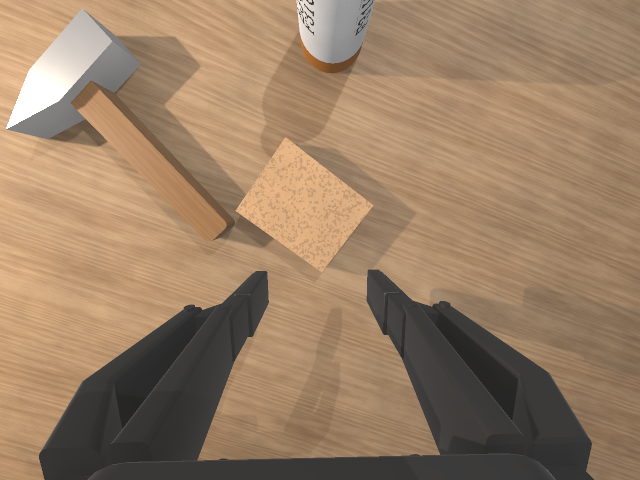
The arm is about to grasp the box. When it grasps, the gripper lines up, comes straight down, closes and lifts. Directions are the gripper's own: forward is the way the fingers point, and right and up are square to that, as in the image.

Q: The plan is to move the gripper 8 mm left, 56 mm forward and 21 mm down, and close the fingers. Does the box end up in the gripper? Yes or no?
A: No
